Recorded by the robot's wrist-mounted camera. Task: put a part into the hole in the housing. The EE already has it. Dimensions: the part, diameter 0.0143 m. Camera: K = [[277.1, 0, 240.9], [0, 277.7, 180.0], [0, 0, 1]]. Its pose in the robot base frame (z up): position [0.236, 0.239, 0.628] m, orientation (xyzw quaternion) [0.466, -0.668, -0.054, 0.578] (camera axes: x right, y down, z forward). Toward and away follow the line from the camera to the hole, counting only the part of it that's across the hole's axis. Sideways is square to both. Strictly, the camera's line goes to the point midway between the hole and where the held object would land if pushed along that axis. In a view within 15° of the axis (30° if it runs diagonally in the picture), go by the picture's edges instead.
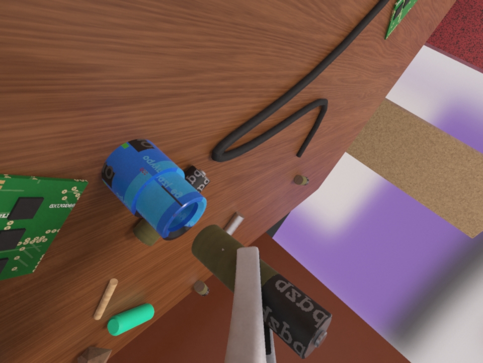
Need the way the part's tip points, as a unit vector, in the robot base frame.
[-0.33, -0.03, -0.95]

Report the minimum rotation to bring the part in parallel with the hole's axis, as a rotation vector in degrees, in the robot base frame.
[2, -19, 0]

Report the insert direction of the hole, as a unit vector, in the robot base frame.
[0.00, 0.00, -1.00]

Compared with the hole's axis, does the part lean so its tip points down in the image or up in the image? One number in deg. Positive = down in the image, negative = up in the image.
3.4

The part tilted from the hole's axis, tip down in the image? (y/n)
Yes

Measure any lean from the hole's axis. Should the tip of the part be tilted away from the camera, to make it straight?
No

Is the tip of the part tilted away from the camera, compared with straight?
Yes

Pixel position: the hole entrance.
(186, 219)

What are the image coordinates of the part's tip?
(206, 240)

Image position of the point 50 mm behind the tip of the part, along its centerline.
(318, 337)

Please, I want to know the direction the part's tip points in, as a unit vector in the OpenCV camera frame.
[-0.70, -0.41, 0.59]

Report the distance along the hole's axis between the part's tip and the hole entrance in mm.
11.8 mm

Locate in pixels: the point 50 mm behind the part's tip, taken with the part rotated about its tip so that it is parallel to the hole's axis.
(311, 345)

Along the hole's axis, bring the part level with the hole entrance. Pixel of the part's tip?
(185, 220)
